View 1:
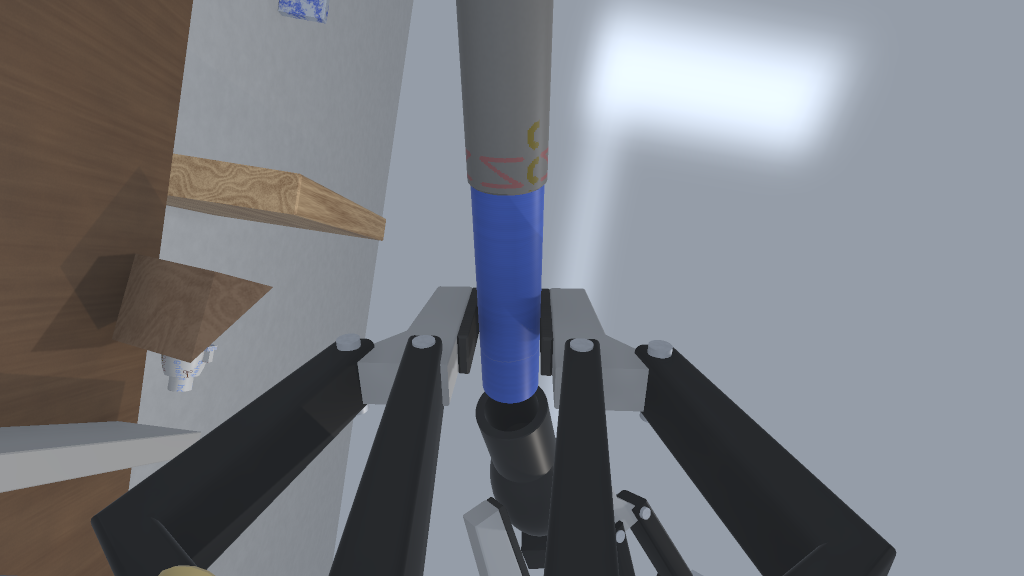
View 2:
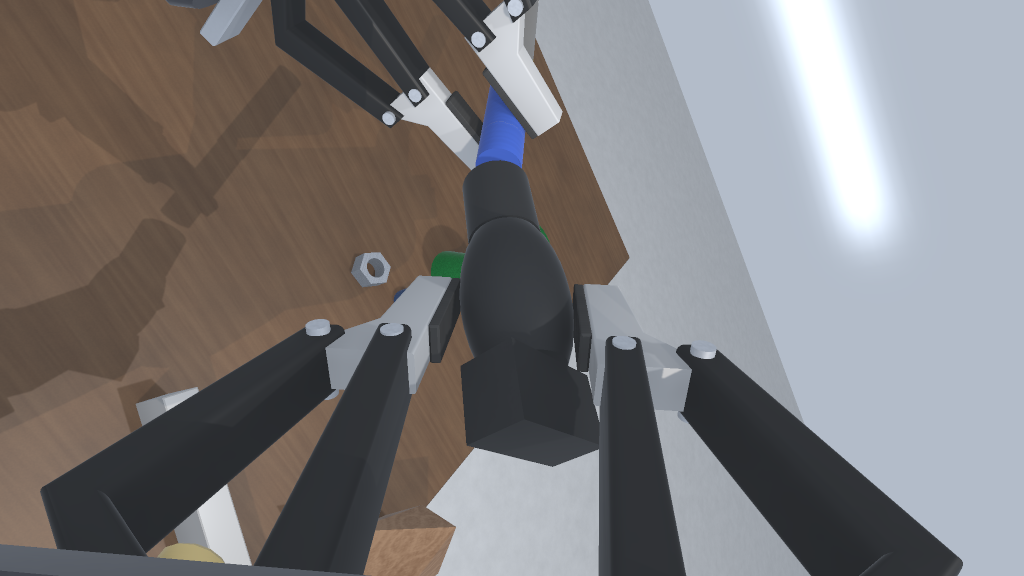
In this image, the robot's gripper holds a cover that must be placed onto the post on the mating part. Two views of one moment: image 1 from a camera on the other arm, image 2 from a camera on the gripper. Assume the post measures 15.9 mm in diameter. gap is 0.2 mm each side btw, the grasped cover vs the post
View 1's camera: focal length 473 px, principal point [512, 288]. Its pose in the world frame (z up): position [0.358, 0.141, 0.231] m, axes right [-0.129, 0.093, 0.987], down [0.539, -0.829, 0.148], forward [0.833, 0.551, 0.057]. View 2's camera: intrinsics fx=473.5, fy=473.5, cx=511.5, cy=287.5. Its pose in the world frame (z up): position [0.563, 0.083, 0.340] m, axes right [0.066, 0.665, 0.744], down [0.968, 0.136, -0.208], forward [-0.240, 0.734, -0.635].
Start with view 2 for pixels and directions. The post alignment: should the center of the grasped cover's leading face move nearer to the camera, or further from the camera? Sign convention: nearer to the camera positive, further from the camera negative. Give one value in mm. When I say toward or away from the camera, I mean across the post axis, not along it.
-0.2

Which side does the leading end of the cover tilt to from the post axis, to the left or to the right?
Left

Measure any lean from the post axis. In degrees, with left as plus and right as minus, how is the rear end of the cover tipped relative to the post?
-12°

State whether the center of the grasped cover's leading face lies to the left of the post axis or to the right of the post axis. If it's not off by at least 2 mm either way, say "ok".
ok

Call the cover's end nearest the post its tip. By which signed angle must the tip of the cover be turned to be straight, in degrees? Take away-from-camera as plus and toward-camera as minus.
-2°

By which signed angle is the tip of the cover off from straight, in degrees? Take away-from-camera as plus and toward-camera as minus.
+2°

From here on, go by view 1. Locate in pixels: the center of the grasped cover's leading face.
[511, 407]

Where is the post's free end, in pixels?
[510, 382]

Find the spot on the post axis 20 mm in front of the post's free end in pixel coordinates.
[511, 429]

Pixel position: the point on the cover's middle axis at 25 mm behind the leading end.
[524, 451]

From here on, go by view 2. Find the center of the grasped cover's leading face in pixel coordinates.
[495, 187]

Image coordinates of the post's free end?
[498, 167]

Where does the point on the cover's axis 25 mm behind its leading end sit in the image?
[505, 242]

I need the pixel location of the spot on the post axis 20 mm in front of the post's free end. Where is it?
[492, 208]

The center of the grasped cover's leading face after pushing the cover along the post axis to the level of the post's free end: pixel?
[498, 167]

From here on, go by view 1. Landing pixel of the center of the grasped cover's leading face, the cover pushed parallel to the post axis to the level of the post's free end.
[510, 382]
